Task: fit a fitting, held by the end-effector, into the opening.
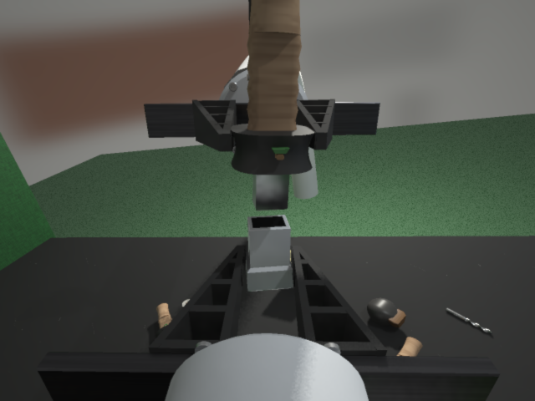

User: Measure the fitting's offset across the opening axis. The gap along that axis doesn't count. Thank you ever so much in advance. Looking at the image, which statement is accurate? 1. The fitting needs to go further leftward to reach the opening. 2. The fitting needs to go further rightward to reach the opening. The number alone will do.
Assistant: 1
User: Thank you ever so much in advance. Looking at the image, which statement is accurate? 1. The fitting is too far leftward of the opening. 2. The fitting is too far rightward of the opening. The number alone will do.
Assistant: 2
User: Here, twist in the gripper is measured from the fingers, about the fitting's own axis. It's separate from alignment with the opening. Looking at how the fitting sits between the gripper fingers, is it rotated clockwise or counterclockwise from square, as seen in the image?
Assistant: Counterclockwise
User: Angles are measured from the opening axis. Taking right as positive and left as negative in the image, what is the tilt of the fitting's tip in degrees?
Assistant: -2°
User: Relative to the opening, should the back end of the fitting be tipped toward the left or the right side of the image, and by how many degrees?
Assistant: Toward the left side, 2 degrees
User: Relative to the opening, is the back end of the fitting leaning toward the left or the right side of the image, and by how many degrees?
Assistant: Toward the right side, 2 degrees
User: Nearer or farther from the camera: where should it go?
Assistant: farther
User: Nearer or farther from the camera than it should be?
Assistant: nearer
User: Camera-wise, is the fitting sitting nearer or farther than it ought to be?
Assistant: nearer
